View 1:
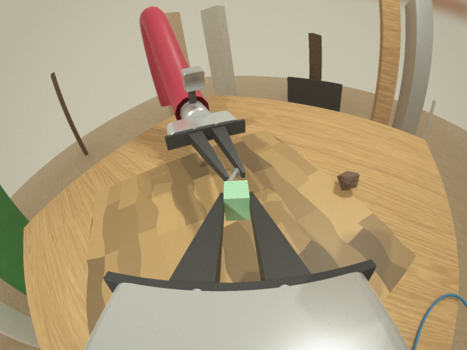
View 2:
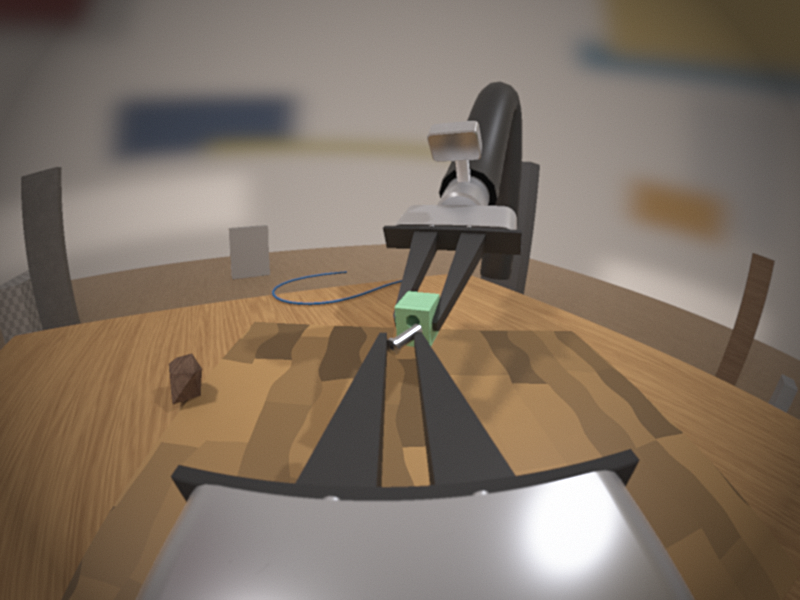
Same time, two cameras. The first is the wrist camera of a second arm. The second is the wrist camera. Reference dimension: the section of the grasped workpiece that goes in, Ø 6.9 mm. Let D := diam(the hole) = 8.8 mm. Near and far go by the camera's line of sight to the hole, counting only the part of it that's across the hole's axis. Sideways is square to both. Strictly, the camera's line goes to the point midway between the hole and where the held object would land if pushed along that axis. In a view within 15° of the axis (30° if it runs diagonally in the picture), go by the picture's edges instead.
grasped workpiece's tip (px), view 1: (229, 182)
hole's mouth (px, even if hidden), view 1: (235, 187)
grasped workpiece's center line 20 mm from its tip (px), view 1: (236, 172)
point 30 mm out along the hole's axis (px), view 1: (234, 171)
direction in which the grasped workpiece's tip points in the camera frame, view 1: [-0.35, 0.51, -0.79]
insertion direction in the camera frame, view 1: [0.02, 0.55, -0.83]
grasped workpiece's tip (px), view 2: (417, 329)
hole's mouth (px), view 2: (412, 321)
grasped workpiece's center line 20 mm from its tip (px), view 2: (394, 345)
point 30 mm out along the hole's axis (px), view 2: (394, 347)
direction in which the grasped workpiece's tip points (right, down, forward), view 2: [0.66, -0.37, 0.66]
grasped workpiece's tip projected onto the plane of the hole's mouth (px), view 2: (422, 322)
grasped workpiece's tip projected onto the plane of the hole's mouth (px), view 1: (229, 188)
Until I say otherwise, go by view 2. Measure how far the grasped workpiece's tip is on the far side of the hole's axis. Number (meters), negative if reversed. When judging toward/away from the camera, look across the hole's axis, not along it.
-0.0031
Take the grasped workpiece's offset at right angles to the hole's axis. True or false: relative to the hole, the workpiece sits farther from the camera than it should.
False
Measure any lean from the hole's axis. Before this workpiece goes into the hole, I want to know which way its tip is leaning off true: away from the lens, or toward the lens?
Toward the lens
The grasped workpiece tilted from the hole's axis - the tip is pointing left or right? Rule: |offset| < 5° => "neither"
right
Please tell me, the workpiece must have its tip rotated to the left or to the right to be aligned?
To the left.
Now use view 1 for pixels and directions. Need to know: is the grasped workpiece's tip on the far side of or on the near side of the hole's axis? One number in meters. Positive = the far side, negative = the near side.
0.0002
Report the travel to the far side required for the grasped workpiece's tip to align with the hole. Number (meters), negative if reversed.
-0.0002
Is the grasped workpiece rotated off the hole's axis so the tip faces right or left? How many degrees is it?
left, 21°
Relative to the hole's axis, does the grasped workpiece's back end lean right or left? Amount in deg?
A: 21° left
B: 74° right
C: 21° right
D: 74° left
C
